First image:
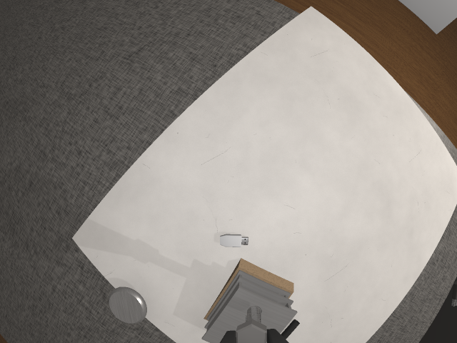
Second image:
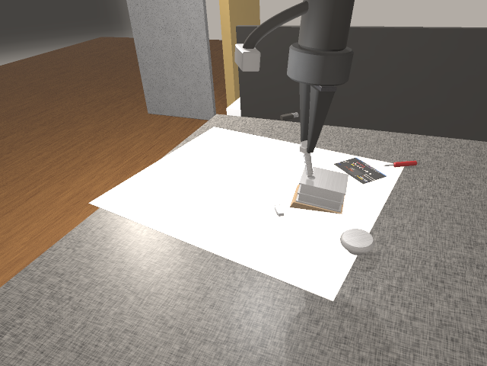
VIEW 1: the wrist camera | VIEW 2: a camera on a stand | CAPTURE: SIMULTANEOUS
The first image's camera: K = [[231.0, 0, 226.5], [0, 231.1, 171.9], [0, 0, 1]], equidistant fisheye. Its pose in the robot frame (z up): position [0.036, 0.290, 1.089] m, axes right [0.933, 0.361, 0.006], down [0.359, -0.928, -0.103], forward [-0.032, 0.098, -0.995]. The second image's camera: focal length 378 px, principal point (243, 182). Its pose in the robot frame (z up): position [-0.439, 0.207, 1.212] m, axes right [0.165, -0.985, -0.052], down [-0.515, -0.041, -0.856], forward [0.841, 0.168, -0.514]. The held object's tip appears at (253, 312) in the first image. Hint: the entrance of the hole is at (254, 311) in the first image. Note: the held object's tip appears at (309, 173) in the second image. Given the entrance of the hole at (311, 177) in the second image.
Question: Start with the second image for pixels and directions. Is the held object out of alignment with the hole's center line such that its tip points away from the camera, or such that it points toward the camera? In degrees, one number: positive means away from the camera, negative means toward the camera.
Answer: 12
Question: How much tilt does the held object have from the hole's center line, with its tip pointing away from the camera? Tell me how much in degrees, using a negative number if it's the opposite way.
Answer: 12
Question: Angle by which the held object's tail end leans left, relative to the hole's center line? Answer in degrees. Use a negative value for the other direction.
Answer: 14
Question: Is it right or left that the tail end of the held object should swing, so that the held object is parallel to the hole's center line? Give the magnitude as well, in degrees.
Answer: 14° right
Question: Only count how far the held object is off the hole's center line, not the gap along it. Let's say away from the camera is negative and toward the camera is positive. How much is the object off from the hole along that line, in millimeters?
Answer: +3.2 mm
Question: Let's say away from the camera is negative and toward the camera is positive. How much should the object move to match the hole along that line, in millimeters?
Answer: -3.2 mm
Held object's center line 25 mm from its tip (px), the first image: (252, 321)
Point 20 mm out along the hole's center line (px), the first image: (255, 324)
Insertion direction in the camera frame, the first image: [0.06, -0.02, 1.00]
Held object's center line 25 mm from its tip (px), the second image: (308, 161)
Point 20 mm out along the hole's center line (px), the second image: (313, 166)
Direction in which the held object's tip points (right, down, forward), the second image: [0.21, 0.73, 0.65]
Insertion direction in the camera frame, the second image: [-0.09, 0.83, 0.55]
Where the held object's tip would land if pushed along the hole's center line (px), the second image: (308, 177)
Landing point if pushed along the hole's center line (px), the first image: (253, 307)
